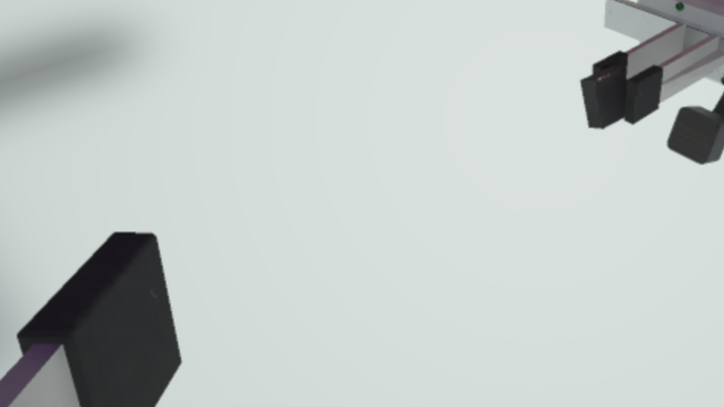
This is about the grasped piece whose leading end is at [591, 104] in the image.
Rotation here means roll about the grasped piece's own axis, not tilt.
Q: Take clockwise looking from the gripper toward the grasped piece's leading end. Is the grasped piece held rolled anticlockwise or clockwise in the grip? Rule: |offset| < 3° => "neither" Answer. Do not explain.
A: Clockwise
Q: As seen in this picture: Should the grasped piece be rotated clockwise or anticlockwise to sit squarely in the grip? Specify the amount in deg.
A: Clockwise, 20°
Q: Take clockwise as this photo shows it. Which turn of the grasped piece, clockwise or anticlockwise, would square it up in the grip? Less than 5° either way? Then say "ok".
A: Clockwise
